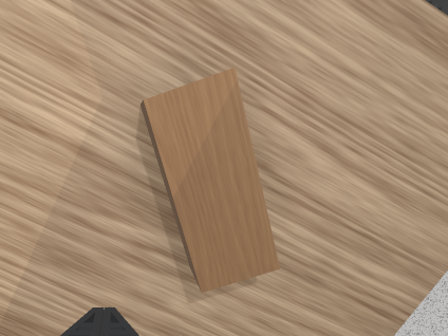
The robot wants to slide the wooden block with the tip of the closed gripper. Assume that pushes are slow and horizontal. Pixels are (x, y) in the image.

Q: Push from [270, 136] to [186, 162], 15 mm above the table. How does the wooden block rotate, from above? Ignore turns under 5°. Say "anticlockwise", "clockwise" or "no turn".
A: anticlockwise
